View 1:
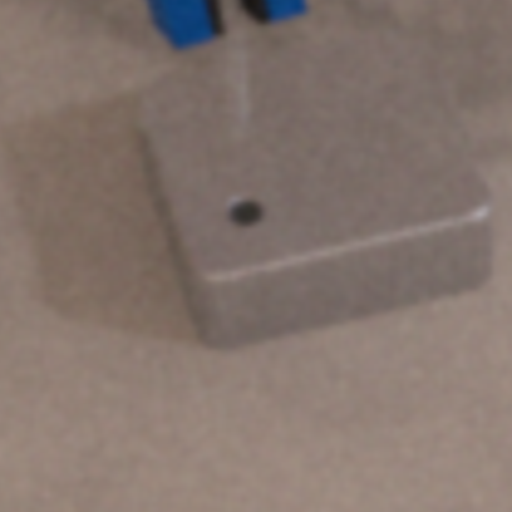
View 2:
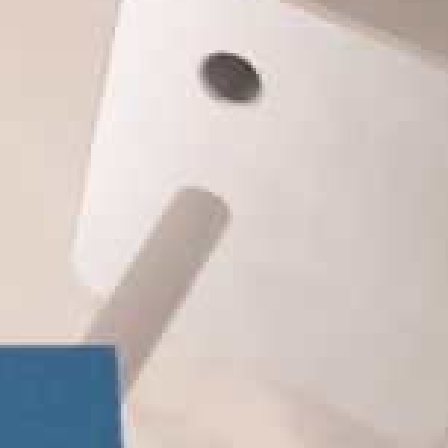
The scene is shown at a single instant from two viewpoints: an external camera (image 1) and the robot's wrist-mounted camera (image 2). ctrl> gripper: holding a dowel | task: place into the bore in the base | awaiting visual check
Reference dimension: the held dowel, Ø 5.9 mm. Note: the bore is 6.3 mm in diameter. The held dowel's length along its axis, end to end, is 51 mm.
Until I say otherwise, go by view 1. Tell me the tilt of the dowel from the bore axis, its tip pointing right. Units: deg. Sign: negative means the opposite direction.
-1
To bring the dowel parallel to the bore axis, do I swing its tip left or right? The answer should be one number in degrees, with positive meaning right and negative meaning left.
1
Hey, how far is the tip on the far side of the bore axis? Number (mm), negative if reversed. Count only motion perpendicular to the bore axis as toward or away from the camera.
4.6
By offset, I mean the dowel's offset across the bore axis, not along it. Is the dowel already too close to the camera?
No
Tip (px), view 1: [232, 126]
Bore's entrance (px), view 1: [246, 210]
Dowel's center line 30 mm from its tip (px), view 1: [224, 8]
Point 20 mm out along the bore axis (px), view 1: [240, 136]
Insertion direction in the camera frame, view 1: [-0.03, 0.68, 0.74]
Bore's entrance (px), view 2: [230, 81]
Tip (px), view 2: [202, 210]
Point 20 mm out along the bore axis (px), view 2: [148, 204]
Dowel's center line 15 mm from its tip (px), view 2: [133, 319]
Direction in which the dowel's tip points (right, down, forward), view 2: [0.48, -0.65, 0.58]
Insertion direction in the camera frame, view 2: [0.48, -0.64, 0.59]
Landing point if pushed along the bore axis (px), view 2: [273, 97]
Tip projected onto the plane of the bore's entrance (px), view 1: [238, 192]
